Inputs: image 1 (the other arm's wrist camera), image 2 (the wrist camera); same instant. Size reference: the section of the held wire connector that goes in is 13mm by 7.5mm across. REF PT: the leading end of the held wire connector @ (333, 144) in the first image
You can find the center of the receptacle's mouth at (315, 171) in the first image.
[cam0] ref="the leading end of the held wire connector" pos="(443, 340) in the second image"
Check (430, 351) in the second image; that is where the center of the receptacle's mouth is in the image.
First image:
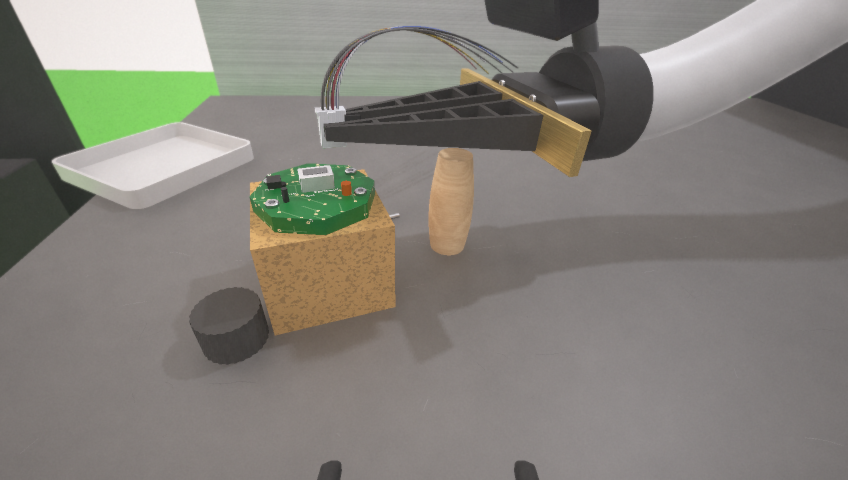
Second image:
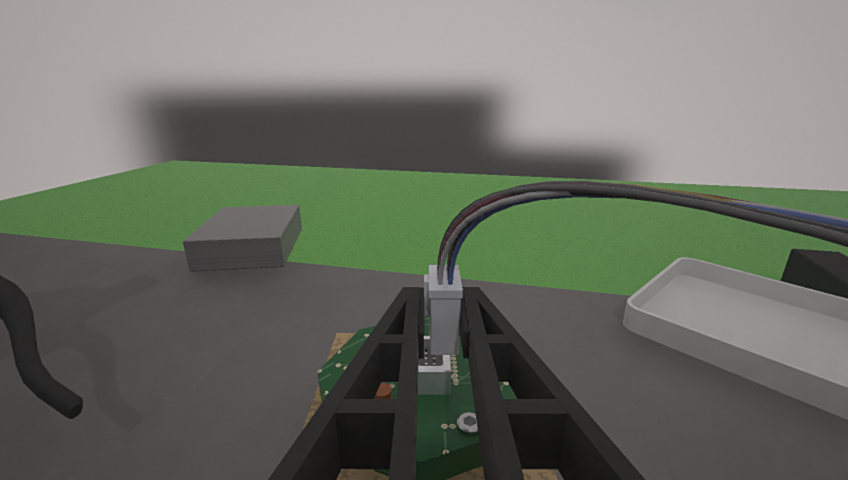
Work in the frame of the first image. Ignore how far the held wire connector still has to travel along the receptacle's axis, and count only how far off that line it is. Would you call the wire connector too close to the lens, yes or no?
No
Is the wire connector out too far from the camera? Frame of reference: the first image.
Yes
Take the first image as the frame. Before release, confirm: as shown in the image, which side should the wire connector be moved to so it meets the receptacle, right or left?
Left
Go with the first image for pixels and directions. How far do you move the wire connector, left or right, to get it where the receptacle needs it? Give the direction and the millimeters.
11.5 mm left
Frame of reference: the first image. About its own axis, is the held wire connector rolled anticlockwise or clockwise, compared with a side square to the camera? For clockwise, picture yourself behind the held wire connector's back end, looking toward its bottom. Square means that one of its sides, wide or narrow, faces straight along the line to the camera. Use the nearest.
Anticlockwise
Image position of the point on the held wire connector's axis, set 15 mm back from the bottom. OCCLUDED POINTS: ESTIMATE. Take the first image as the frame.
(331, 117)
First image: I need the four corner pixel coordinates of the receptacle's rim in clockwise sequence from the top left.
(301, 169), (326, 166), (328, 172), (303, 175)
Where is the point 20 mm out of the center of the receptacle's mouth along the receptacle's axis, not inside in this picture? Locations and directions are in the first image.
(310, 135)
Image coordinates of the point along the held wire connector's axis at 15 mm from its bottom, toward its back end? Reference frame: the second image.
(444, 291)
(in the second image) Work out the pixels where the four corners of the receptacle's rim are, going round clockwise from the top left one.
(417, 339), (441, 339), (443, 365), (417, 365)
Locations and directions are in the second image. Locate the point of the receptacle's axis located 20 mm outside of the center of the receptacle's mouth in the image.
(430, 294)
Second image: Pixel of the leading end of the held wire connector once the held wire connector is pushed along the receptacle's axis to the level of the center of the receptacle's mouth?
(442, 377)
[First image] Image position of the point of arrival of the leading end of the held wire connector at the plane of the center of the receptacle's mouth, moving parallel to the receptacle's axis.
(336, 166)
